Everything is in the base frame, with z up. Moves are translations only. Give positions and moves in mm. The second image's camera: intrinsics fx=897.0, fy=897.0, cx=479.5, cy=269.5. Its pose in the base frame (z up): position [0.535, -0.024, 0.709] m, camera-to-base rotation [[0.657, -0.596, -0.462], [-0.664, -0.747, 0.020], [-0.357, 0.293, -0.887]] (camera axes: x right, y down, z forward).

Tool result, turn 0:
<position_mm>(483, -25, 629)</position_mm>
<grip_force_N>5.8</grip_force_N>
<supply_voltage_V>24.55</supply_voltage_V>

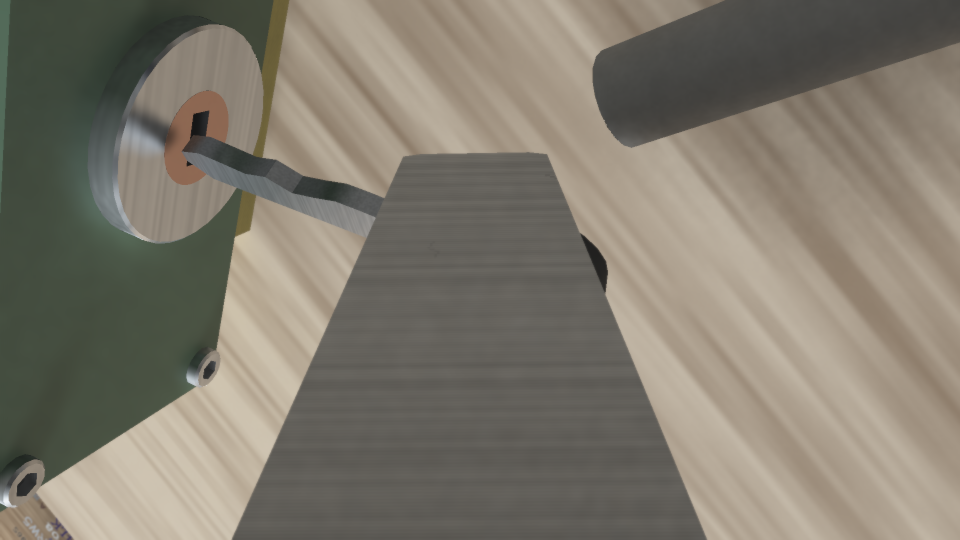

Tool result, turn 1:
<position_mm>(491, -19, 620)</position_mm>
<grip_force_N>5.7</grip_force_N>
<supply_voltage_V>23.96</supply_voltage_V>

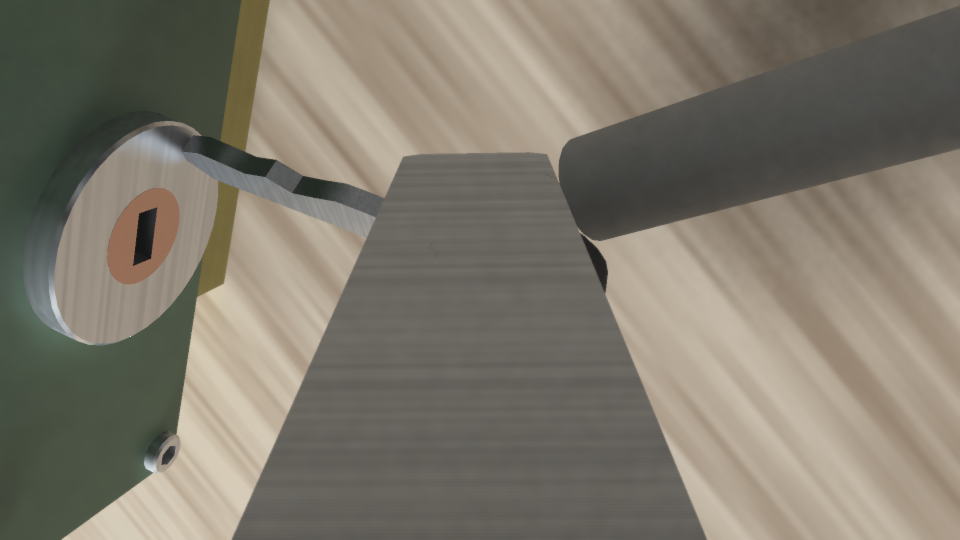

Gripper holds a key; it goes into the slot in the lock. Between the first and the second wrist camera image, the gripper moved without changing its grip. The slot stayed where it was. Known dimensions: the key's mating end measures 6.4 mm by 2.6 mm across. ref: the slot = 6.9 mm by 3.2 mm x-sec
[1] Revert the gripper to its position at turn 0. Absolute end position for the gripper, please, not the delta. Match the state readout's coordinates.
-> (483, -25, 629)
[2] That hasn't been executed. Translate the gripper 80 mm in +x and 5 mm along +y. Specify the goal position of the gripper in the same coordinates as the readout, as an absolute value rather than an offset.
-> (571, -14, 620)
